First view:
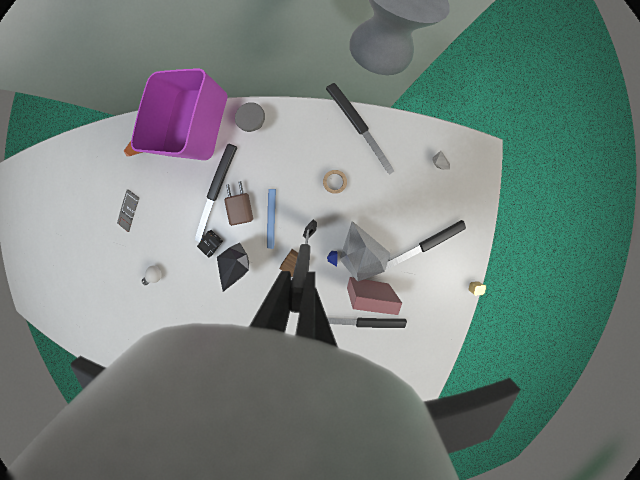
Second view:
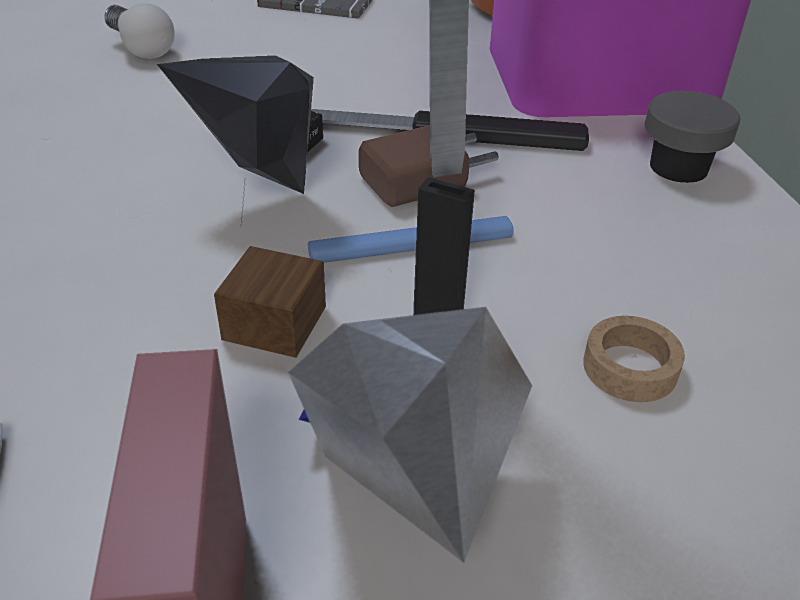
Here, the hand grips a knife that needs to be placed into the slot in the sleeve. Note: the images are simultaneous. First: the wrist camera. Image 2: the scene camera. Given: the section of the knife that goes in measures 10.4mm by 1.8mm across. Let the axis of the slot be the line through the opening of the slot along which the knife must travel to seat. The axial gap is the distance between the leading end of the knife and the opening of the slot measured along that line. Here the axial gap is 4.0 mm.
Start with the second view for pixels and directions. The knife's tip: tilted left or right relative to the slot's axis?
right
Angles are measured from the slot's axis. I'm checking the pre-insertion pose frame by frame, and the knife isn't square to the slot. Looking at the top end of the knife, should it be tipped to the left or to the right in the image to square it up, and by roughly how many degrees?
To the right, about 3°
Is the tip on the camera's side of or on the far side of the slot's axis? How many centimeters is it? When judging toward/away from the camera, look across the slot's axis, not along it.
far side, 0.15 cm
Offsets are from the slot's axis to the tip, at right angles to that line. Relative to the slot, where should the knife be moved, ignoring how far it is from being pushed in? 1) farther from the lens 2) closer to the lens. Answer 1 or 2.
2
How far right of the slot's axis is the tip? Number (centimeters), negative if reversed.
-0.01
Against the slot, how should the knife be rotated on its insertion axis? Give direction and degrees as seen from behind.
Clockwise 38°
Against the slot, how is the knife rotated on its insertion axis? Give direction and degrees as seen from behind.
Anticlockwise 38°
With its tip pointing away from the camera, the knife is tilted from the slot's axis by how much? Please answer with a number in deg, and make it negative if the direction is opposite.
1
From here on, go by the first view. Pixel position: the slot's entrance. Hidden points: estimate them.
(309, 233)
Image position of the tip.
(308, 233)
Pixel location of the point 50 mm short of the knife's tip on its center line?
(305, 245)
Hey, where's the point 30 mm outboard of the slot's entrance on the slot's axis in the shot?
(308, 238)
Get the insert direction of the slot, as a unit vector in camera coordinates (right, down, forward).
[0.00, -0.21, 0.98]
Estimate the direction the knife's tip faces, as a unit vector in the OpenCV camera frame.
[-0.01, -0.26, 0.97]
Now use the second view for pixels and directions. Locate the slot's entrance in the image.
(446, 188)
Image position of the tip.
(447, 174)
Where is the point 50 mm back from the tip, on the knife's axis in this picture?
(448, 15)
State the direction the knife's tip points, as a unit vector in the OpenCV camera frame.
[0.03, 0.75, 0.66]
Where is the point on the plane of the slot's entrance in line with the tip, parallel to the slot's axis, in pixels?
(446, 185)
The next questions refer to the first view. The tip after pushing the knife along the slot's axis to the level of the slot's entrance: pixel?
(308, 232)
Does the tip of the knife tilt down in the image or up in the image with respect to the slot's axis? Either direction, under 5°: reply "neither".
neither
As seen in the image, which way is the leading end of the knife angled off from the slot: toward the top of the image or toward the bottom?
top
